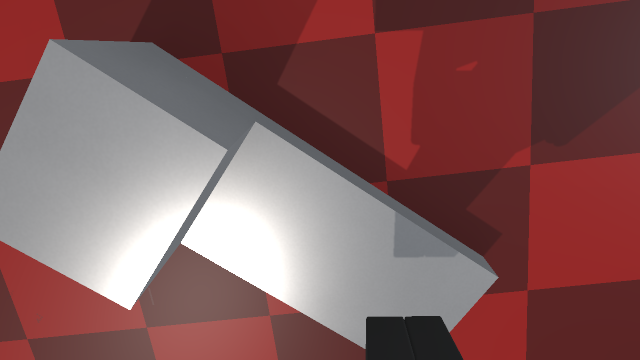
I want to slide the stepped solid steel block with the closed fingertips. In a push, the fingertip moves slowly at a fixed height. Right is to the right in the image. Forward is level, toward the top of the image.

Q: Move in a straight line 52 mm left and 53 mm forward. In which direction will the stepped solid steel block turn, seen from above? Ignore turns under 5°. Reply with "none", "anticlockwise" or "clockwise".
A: anticlockwise

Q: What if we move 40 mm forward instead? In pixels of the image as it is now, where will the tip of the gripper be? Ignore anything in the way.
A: [412, 197]

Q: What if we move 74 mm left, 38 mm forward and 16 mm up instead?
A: [57, 234]

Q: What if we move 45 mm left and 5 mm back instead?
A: [232, 355]
